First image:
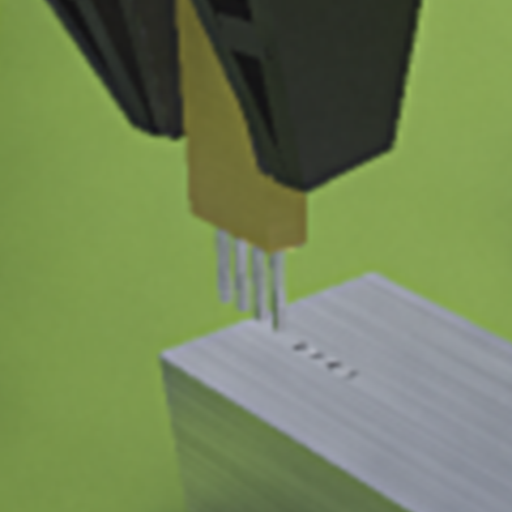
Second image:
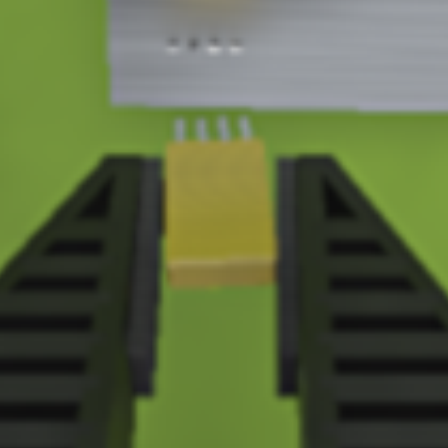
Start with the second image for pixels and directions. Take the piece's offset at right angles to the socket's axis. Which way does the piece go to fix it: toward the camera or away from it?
Toward the camera, 6.3 mm.
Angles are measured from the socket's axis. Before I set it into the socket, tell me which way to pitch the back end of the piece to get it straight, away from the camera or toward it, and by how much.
Away from the camera by 6°
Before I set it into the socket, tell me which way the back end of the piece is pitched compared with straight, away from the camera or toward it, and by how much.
Toward the camera by 6°
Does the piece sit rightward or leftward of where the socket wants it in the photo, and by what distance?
Rightward, 0.9 mm
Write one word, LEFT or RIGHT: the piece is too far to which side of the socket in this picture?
RIGHT
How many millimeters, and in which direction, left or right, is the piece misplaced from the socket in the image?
0.9 mm, right
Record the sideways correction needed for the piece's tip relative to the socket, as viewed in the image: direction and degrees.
Right, 2°
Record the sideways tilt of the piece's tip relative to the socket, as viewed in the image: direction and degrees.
Left, 2°
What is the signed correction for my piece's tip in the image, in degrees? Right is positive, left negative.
2°
